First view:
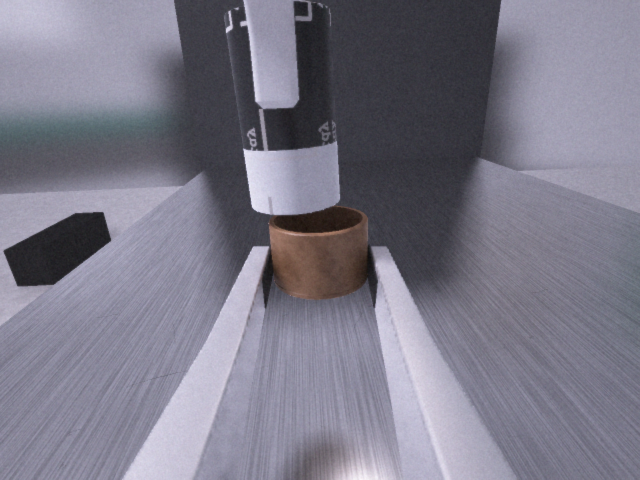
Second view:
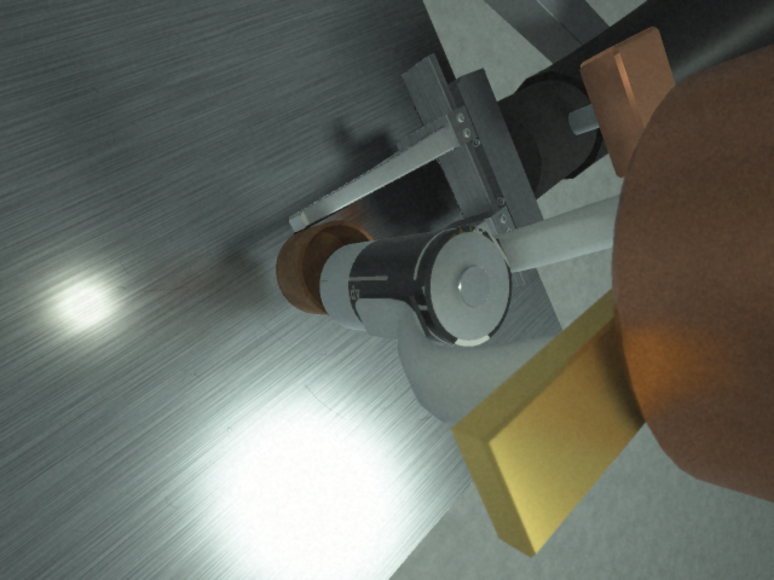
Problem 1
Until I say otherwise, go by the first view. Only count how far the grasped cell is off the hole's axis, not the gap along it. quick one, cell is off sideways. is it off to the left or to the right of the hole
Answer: to the left
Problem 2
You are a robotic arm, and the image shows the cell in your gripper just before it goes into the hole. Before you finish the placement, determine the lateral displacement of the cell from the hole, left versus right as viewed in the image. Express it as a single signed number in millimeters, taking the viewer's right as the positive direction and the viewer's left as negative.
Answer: -8 mm
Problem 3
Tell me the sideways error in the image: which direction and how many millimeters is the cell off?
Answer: Left, 8 mm
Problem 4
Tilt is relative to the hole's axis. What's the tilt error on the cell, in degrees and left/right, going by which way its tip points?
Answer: 2° right
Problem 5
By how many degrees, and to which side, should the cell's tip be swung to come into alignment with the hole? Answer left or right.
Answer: 2 degrees, left
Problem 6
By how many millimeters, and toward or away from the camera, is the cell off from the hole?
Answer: 1 mm away from the camera.
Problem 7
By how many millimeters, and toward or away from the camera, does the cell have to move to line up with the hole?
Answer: 1 mm toward the camera.
